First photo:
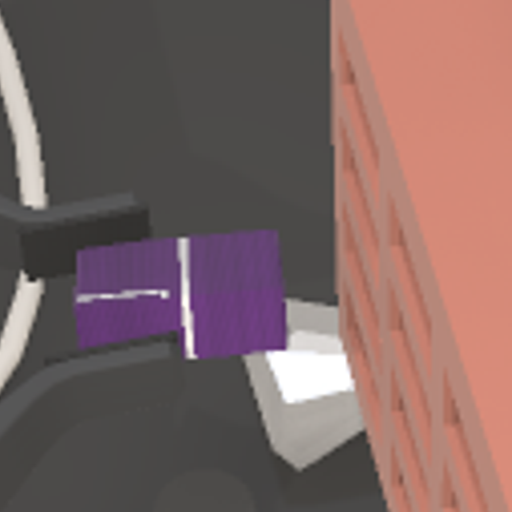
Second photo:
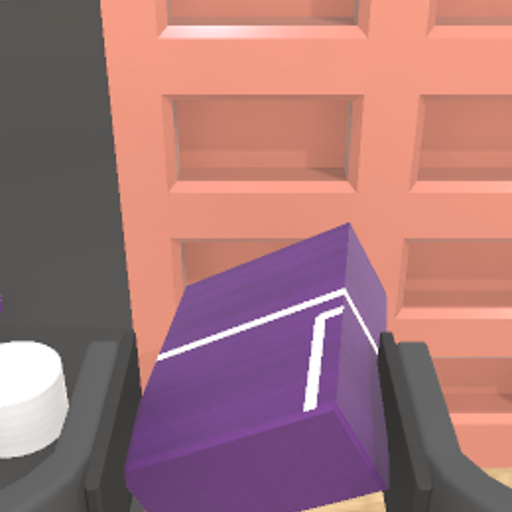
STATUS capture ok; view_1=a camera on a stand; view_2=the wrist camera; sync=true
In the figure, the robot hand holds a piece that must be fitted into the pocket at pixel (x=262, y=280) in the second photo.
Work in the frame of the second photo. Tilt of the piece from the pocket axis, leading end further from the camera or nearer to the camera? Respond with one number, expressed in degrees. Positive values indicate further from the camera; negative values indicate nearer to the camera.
-1
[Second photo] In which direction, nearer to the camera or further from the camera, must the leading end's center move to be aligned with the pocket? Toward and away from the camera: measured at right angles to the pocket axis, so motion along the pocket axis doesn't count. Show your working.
The second photo: leading end at [284, 287], pocket at [262, 280]
The first photo: leading end at [283, 288], pocket at [361, 286]
Let g be the gap along the axis, d the offset away from the second photo's camera, and s the offset to the right in the second photo
s ≈ 3.3 mm
In the second photo it looks 1.0 mm out along the axis: 0.53 g + 0.85 d - 0.02 s = 1.0
In the first photo it looks 13.2 mm out along the axis: 0.99 g + 0.1 d - 0.08 s = 13.2
Solving: g = 14.4 mm, d = -7.7 mm
=> Further
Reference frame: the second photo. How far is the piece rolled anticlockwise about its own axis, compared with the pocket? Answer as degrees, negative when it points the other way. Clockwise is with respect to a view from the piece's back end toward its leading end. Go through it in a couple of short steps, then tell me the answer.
Across its leading end, its midline runs from [210, 315] to [365, 257]
Matched to the pocket, that would run from [199, 281] to [372, 294]
So it's rolled about 28° anticlockwise
=> 28
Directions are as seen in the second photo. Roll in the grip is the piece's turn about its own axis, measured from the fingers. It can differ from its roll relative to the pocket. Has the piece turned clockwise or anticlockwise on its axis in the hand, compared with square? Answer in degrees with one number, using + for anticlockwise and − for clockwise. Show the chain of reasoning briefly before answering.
Across its leading end, its midline runs from [210, 315] to [365, 257]
Square in the fingers, that would run from [199, 281] to [372, 294]
So it's rolled about 28° anticlockwise
=> 28
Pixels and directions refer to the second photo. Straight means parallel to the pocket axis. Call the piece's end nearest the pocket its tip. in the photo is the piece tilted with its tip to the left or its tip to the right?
right
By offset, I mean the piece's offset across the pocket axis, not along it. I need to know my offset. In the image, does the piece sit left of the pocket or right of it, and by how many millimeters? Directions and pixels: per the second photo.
Right of it, 3.3 mm
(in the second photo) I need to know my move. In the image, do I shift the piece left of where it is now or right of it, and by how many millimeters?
Left of it, 3.3 mm
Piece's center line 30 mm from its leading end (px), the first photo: [108, 304]
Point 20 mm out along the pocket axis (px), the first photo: [249, 308]
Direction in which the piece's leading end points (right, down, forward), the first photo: [0.99, -0.08, 0.07]
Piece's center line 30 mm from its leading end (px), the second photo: [253, 445]
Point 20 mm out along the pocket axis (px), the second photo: [262, 357]
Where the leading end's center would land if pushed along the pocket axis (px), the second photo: [281, 237]
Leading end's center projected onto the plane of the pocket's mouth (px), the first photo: [365, 272]
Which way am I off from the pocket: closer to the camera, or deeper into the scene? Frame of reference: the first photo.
Closer to the camera.
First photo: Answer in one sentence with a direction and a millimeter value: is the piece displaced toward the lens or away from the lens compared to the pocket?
It is displaced 8.0 mm toward the lens.
